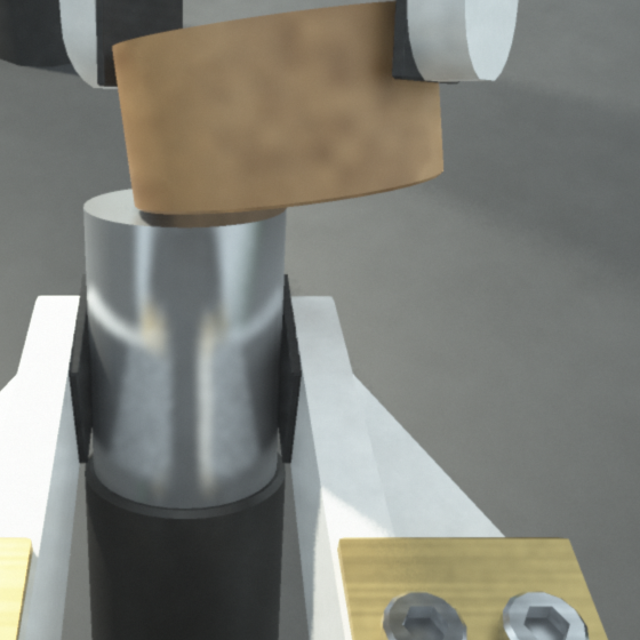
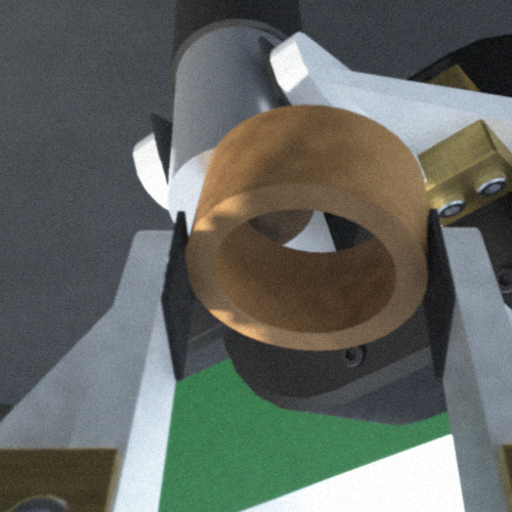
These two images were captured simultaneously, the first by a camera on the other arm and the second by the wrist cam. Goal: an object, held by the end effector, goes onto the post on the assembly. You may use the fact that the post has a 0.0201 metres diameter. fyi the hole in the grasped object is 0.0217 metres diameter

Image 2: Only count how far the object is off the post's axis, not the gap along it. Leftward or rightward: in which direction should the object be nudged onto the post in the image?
Leftward
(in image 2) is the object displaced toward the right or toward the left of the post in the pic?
toward the right
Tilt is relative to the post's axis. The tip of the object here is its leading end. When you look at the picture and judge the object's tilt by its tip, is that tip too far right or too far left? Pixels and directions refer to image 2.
The tip is too far right.
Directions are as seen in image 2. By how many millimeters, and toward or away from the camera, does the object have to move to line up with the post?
2.7 mm away from the camera.
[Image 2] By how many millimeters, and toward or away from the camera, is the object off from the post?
2.7 mm toward the camera.
